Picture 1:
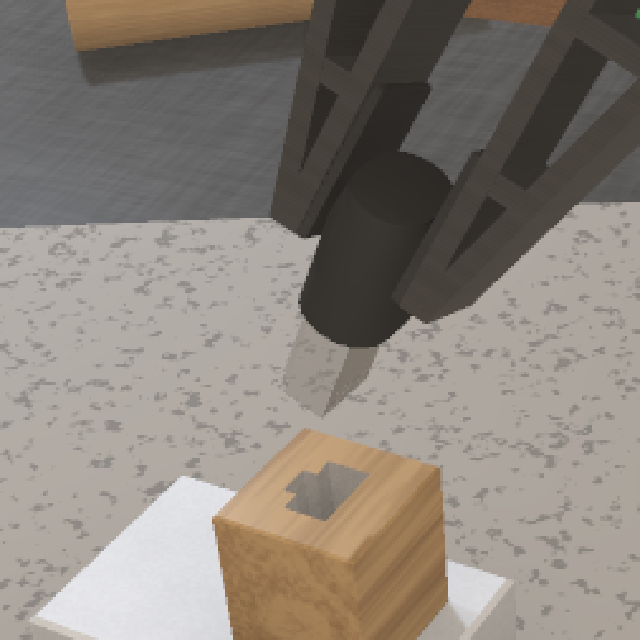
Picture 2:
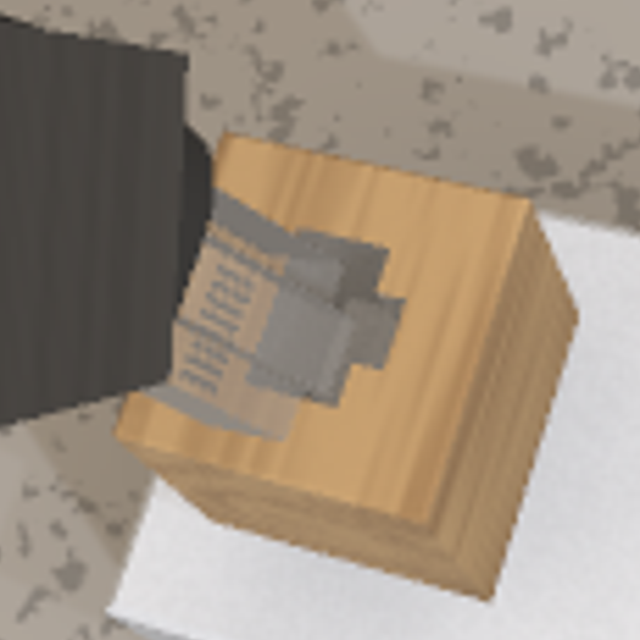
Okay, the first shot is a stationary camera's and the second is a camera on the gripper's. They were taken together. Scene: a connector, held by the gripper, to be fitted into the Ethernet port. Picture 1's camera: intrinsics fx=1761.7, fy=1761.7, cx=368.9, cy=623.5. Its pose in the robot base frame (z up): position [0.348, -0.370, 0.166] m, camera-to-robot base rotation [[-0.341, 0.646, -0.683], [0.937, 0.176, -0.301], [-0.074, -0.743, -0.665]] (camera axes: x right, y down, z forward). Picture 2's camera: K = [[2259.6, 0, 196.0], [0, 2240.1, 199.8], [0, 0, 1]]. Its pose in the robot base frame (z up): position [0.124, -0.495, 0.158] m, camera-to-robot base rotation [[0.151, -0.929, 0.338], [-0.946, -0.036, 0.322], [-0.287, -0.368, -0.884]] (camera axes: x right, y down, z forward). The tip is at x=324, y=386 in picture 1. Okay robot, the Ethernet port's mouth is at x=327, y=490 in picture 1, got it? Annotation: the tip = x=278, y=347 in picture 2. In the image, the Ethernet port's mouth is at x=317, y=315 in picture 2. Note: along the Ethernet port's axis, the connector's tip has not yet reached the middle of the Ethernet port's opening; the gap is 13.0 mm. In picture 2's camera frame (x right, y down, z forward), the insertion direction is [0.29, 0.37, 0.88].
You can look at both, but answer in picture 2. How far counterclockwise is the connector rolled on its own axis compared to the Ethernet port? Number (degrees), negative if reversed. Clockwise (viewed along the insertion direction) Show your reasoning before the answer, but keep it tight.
Across its tip, its midline runs from x=248, y=435 to x=307, y=261
Matched to the Ethernet port, that would run from x=250, y=435 to x=305, y=261
So it's rolled about 1° clockwise
Final answer: -1
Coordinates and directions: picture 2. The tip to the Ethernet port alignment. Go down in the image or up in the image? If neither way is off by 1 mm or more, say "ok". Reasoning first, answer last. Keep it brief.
Tip at x=278, y=347, Ethernet port at x=317, y=315
Gap along the axis ≈ 13.0 mm
Pushed straight in, it lands at x=327, y=407
Its miss has a component of 92.0 px down in the image
Scale that way ≈ 13.95 px/mm
Offset = 92.0 / 13.95 = 6.6 mm
Final answer: up
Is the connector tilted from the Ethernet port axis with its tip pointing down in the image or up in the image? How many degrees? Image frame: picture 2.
5 degrees down
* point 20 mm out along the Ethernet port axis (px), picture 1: x=313, y=370
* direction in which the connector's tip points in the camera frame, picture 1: [-0.29, 0.59, 0.75]
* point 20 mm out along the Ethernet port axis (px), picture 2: x=238, y=210
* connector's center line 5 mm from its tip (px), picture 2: x=228, y=319
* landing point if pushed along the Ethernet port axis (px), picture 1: x=333, y=462
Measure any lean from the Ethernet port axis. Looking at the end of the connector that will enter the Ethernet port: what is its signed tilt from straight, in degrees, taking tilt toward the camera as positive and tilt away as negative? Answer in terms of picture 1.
-12°
